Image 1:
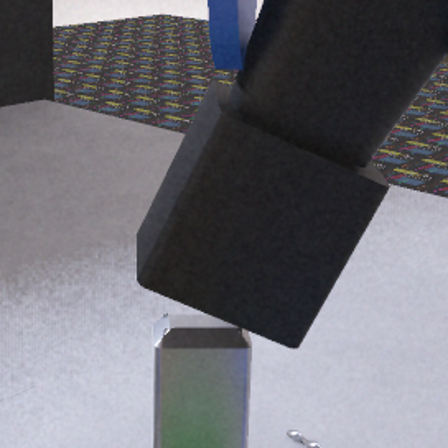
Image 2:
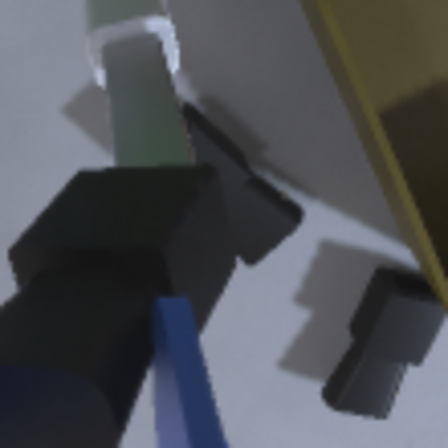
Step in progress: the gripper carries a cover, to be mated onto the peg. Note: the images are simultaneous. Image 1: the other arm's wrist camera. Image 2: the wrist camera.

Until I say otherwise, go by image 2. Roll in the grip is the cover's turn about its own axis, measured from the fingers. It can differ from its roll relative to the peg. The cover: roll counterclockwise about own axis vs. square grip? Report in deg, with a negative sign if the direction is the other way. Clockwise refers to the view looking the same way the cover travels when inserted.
13
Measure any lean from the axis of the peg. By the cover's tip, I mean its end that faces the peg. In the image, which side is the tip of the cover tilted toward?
Right
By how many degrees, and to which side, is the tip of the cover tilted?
24° to the right
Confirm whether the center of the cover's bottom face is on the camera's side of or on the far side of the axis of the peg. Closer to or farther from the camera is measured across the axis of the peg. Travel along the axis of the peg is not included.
camera's side
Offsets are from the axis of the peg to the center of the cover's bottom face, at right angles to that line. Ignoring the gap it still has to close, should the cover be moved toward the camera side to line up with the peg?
No
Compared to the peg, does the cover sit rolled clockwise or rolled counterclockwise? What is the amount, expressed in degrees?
clockwise, 1 deg
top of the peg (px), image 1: (201, 320)
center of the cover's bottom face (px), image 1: (213, 289)
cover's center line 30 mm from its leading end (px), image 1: (324, 79)
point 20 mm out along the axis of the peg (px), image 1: (205, 173)
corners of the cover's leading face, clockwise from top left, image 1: (135, 232), (280, 293), (299, 353), (135, 285)
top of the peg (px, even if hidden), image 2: (164, 209)
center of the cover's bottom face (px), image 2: (156, 218)
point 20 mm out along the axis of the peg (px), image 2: (177, 277)
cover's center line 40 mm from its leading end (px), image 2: (41, 382)
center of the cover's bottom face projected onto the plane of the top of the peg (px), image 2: (154, 203)
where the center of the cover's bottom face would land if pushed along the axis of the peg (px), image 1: (212, 325)
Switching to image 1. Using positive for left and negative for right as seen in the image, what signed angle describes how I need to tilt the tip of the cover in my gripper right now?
-24°
